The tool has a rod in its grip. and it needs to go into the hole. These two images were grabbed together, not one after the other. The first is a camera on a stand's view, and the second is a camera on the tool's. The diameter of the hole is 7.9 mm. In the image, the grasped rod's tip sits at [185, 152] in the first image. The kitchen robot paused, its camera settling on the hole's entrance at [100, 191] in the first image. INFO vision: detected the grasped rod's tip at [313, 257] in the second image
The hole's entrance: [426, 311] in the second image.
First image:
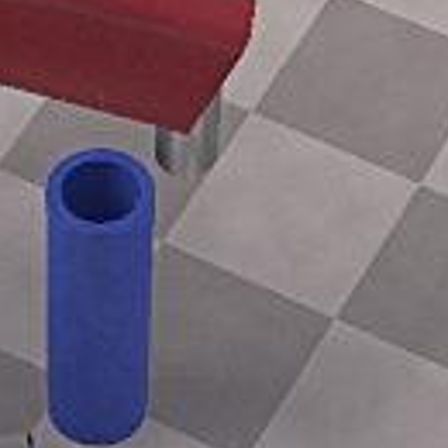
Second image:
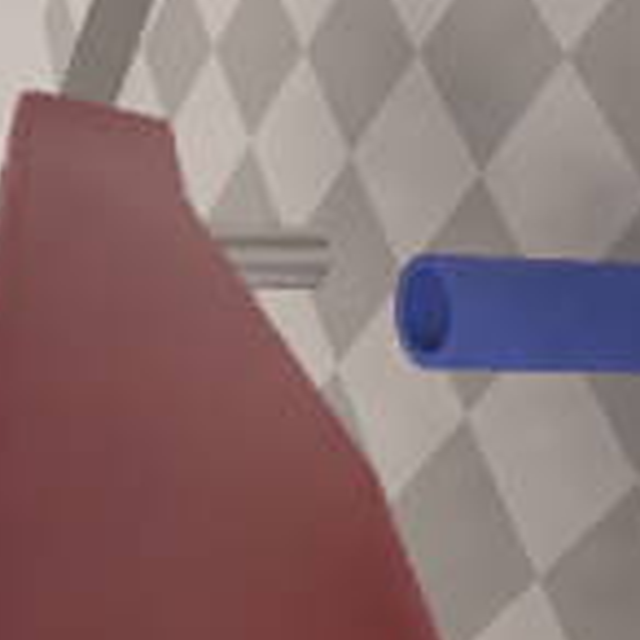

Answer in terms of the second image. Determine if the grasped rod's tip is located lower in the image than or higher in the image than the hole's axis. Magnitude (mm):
higher, 5 mm
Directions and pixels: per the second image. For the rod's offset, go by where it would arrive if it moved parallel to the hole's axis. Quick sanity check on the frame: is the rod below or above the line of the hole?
Above
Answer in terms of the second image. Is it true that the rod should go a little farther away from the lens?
No
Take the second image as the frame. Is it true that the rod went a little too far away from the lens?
Yes
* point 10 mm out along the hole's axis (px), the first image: [101, 125]
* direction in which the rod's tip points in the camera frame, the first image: [0.00, 0.58, 0.82]
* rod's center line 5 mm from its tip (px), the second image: [267, 255]
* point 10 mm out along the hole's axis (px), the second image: [332, 308]
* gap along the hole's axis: 8 mm
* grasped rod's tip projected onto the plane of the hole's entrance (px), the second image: [384, 261]
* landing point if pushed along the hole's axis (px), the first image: [183, 203]
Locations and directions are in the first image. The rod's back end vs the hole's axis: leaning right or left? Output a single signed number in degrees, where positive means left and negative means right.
0.0
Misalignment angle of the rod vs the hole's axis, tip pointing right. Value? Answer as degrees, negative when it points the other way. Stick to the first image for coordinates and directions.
0.0
